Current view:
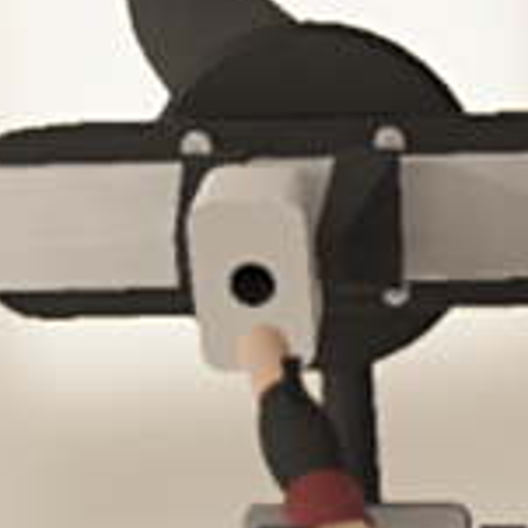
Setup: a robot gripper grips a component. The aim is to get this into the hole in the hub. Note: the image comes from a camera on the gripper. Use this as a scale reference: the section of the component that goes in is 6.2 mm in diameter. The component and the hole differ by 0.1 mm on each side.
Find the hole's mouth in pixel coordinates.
(252, 285)
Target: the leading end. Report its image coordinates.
(262, 345)
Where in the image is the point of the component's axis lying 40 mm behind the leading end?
(321, 503)
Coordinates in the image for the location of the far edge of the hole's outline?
(246, 306)
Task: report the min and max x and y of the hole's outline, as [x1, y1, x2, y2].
[228, 262, 276, 307]
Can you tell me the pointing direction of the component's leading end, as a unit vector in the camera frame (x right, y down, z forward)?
[-0.28, -0.44, 0.85]
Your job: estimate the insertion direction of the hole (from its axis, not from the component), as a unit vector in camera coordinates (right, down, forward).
[-0.03, -0.44, 0.90]
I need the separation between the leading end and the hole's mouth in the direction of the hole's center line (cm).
1.45 cm
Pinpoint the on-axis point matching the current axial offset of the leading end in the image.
(239, 326)
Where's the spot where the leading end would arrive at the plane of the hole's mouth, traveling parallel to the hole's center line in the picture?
(273, 303)
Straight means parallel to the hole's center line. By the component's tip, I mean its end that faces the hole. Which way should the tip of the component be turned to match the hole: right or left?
Right
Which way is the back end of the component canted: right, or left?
It's canted right.
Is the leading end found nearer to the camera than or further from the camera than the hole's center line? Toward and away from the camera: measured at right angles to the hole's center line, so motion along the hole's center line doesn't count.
Further
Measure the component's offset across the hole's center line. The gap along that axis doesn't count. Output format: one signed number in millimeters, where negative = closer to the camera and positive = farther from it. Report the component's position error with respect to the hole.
1.7
